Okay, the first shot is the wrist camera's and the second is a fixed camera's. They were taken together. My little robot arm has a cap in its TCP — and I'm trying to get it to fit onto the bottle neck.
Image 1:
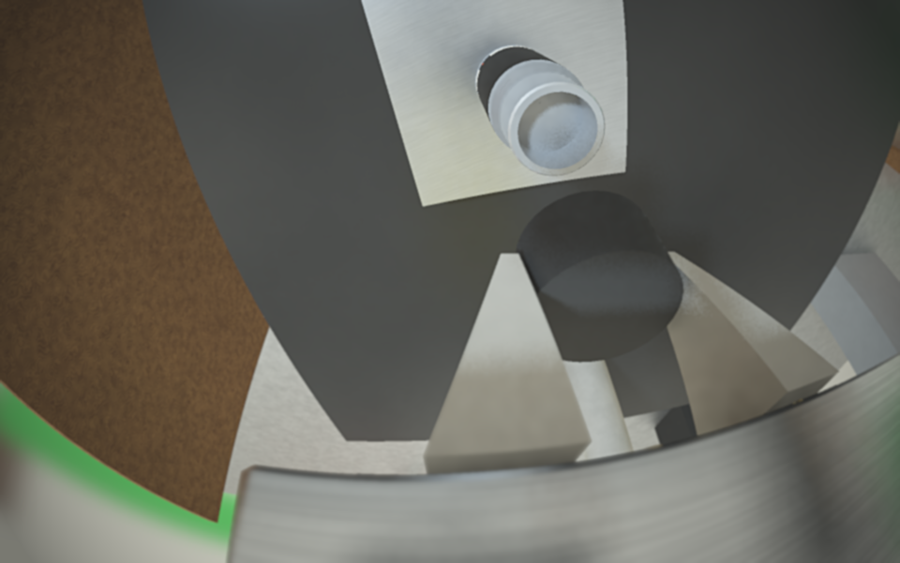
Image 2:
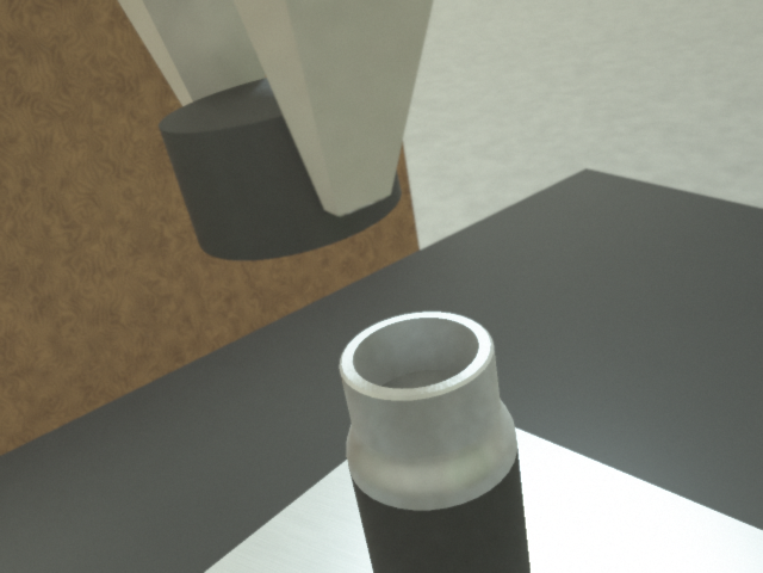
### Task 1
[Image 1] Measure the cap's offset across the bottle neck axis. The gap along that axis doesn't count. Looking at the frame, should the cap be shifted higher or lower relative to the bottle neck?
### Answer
Higher
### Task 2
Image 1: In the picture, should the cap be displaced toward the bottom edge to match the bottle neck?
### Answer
No
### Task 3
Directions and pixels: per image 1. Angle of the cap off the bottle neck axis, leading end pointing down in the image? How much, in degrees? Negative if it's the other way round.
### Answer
-1
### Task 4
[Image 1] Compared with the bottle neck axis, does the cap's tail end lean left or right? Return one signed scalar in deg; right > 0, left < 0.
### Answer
-4
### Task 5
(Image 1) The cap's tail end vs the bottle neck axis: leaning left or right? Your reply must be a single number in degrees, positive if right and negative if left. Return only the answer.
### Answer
-4
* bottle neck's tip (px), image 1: [558, 131]
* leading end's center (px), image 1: [585, 251]
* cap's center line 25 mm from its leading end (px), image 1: [606, 312]
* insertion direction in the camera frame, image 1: [-0.04, -0.68, 0.73]
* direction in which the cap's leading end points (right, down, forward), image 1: [0.02, -0.70, 0.71]
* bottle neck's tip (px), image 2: [415, 350]
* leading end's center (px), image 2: [300, 215]
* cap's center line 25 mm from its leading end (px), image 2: [268, 101]
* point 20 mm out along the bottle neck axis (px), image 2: [403, 281]
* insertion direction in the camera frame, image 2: [0.16, 0.87, 0.46]
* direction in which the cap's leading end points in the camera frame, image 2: [0.22, 0.88, 0.42]
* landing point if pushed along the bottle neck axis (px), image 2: [339, 387]
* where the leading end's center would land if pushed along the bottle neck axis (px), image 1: [548, 182]
